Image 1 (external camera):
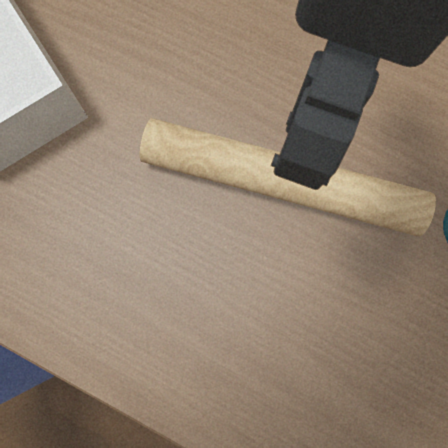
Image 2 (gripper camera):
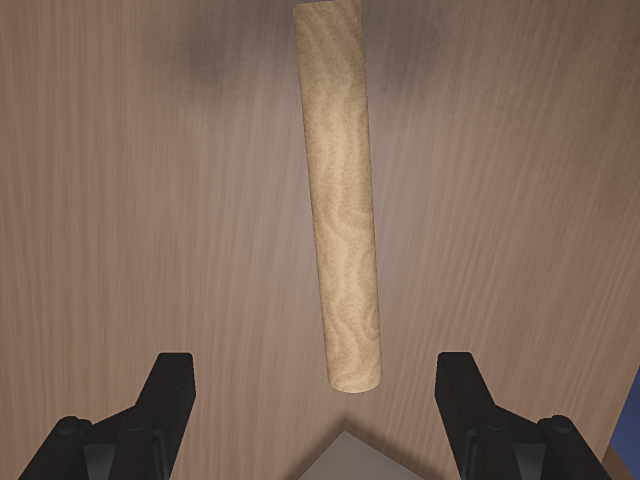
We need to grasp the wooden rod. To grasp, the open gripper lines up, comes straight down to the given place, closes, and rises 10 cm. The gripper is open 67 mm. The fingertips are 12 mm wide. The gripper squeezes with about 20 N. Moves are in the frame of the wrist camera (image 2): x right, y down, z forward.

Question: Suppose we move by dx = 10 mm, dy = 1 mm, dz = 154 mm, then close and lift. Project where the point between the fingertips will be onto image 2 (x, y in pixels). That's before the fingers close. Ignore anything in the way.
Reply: (336, 310)

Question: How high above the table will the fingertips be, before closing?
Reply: 12 mm

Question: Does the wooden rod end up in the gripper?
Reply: Yes

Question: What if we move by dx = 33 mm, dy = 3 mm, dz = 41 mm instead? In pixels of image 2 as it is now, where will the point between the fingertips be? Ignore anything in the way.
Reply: (410, 354)
